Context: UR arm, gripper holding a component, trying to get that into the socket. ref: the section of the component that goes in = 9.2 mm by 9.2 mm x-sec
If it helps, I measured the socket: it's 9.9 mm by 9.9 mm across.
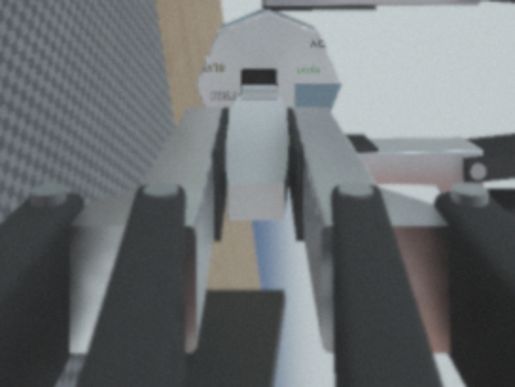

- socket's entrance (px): (259, 87)
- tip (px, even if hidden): (259, 101)
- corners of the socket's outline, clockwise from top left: (240, 68), (277, 68), (277, 105), (240, 105)
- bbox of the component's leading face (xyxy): [242, 85, 277, 117]
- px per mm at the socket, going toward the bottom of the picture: 3.7
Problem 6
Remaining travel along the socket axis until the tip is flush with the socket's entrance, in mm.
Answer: Can't tell exactly from nearly end-on: about 2 to 21 mm. A look from the side would settle it.
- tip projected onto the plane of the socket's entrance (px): (259, 92)
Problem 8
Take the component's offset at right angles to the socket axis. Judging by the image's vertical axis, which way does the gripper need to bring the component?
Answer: Up
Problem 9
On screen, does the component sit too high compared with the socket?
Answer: No
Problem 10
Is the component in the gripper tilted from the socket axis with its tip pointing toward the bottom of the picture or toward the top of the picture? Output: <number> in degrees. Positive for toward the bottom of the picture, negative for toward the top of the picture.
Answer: -13
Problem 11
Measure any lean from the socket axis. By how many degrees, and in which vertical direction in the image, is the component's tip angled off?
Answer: 13° up
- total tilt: 13°
